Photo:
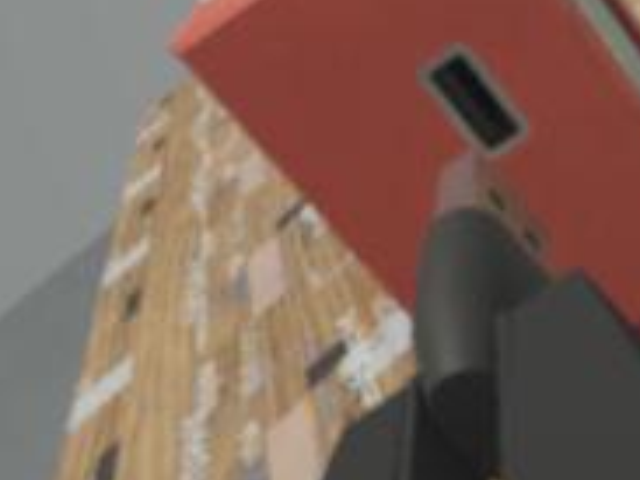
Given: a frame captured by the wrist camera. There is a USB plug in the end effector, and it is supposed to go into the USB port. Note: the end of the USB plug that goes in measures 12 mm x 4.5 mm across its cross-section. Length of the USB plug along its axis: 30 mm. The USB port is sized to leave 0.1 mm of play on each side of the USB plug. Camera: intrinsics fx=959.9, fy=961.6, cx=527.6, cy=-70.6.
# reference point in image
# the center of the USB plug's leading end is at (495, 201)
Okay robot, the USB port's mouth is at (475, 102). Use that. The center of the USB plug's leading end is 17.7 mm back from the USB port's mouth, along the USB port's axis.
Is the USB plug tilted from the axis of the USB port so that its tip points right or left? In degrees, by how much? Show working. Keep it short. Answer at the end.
Tip at (495, 201)
30 mm back along its center line: (493, 429)
If it were straight, that would be at (511, 433)
The difference has a component of 18.5 px left
At about 14.57 px/mm, that's 18.5 / 14.57 = 1.3 mm
Its rear end leans asin(1.3 / 30) = 2° that way, so its tip points right
Final answer: 2 degrees right
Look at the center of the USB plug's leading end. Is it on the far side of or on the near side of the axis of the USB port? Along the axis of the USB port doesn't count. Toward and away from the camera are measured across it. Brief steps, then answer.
Tip at (495, 201), USB port at (475, 102)
Gap along the axis ≈ 17.7 mm
Pushed straight in, it lands at (489, 120)
Its miss has a component of 18.3 px to the far side
Scale that way ≈ 7.88 px/mm
Offset = 18.3 / 7.88 = 2.3 mm
Final answer: Far side
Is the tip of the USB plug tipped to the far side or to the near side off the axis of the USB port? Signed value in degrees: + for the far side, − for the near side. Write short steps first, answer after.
Tip at (495, 201)
30 mm back along its center line: (493, 429)
If it were straight, that would be at (511, 433)
The difference has a component of 5.3 px to the near side
At about 12.06 px/mm, that's 5.3 / 12.06 = 0.4 mm
Its rear end leans asin(0.4 / 30) = 1° that way, so its tip points to the far side
Final answer: 1
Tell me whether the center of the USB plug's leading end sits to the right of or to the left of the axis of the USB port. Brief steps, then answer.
Tip at (495, 201), USB port at (475, 102)
Gap along the axis ≈ 17.7 mm
Pushed straight in, it lands at (489, 120)
Its miss has a component of 13.4 px right
Scale that way ≈ 8.61 px/mm
Offset = 13.4 / 8.61 = 1.6 mm
Final answer: Right
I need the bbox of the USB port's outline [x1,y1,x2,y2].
[427, 51, 522, 152]
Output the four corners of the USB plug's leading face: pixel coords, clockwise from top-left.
(439, 170), (475, 144), (550, 230), (514, 255)
